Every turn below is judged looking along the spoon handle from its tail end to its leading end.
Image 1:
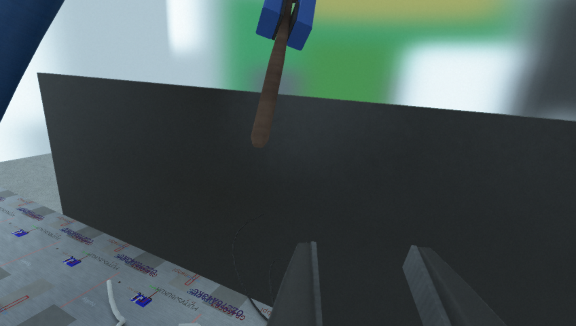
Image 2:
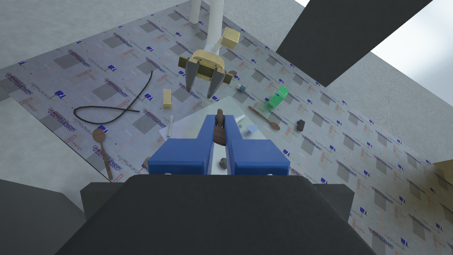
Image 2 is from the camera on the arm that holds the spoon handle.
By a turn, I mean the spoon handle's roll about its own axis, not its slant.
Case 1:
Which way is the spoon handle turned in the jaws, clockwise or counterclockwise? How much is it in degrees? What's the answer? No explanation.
22 degrees clockwise
